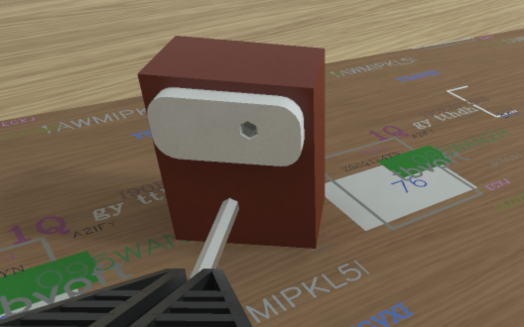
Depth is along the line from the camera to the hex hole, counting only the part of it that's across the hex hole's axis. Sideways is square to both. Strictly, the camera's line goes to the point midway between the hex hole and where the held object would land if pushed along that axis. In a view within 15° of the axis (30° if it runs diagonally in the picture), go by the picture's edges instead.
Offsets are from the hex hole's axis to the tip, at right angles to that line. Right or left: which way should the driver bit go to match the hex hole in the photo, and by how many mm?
Left, 3.4 mm
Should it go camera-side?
Yes.
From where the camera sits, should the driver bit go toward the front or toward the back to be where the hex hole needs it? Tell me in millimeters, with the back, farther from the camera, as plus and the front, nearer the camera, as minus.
-7.3 mm
